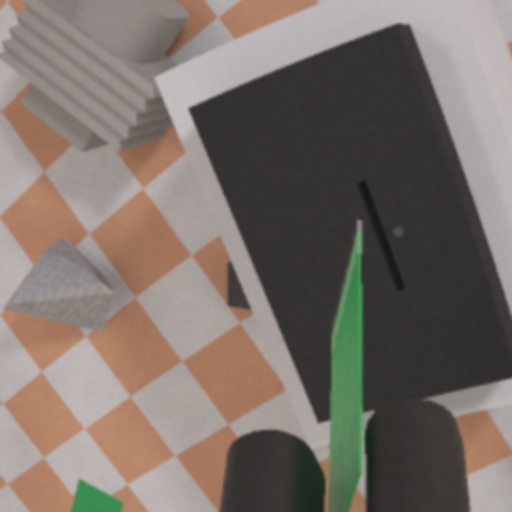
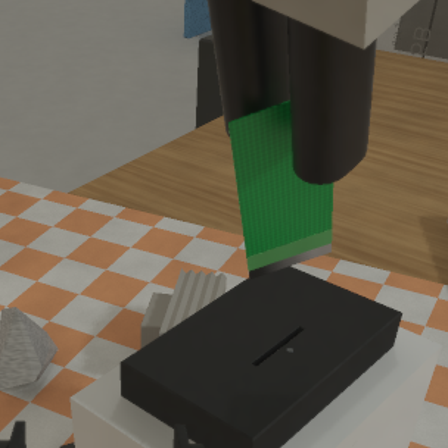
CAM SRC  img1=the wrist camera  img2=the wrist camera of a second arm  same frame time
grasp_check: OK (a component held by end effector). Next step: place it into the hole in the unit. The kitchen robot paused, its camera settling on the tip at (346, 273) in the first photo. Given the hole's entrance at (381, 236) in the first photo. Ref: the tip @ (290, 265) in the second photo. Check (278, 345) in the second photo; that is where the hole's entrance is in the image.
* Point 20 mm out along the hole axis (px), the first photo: (357, 261)
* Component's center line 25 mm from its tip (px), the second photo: (287, 204)
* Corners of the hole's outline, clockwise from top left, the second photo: (251, 362), (299, 326), (304, 328), (256, 365)
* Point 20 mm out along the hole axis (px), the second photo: (286, 289)
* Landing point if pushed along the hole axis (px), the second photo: (278, 345)
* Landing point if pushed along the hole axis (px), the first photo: (381, 237)

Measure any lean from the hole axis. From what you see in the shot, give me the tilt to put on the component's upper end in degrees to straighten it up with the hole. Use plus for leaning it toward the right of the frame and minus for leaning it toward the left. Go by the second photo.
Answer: 6°

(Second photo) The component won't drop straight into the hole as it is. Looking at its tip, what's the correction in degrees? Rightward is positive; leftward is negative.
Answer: -6°

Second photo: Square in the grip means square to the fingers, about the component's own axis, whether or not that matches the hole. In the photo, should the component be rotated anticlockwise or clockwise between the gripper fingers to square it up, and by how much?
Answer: It should be rotated 28° anticlockwise between the fingers.

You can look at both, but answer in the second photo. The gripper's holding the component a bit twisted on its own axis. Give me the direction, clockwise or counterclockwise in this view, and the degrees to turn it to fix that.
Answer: Counterclockwise, 28°

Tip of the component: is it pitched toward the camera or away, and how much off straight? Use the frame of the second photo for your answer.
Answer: Away, 23°

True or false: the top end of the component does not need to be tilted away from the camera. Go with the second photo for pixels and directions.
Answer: False

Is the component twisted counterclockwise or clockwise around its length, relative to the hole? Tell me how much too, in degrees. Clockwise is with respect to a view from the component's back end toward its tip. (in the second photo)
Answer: Clockwise, 35°

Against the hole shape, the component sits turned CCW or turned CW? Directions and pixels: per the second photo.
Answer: CW

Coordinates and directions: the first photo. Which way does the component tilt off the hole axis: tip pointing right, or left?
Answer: Left

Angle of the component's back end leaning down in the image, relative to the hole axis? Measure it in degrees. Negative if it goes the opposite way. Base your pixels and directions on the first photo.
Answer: +19

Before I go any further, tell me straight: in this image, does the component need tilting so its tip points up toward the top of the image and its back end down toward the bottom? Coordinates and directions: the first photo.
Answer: No
